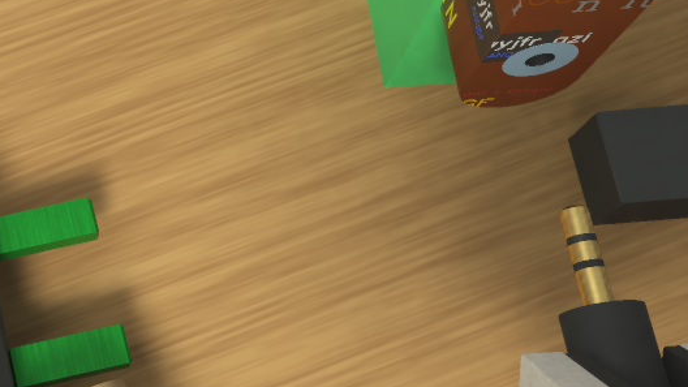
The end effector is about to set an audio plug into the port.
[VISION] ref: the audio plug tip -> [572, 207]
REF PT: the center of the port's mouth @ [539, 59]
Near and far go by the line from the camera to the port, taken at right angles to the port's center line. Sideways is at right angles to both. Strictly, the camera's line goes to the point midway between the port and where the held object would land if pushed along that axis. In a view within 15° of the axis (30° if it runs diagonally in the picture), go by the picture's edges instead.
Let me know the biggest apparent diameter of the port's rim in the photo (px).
31 px

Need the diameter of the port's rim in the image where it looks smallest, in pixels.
11 px

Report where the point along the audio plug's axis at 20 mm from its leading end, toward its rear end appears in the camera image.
[613, 357]

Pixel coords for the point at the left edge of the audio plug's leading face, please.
[562, 209]

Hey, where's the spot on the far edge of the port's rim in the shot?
[541, 65]

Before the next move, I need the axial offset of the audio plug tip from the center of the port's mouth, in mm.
23.0 mm

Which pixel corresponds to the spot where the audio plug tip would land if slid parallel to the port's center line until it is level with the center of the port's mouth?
[533, 53]

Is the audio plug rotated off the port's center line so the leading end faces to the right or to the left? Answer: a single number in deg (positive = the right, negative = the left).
-1.1

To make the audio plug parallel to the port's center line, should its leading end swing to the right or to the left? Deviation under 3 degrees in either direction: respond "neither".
neither

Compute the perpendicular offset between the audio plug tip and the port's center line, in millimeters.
2.7 mm
